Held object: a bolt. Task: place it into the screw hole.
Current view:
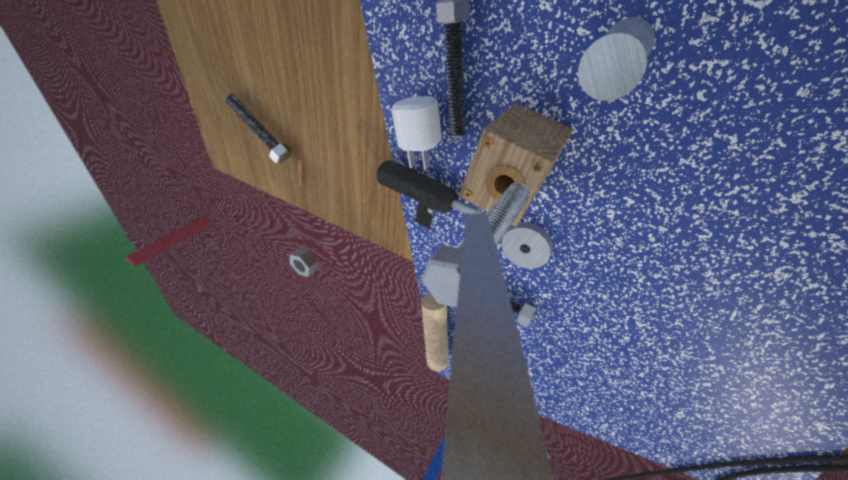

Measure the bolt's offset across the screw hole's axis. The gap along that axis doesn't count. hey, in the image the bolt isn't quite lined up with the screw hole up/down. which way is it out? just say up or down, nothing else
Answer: up

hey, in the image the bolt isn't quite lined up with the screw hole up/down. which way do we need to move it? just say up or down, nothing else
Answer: down

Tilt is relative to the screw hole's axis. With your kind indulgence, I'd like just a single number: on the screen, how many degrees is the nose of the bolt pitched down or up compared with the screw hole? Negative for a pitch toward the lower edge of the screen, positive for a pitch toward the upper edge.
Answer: -2.3°

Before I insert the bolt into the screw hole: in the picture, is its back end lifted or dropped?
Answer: Lifted

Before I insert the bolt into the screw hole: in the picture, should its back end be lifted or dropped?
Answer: Dropped

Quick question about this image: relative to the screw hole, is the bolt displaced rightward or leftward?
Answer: It's displaced rightward.
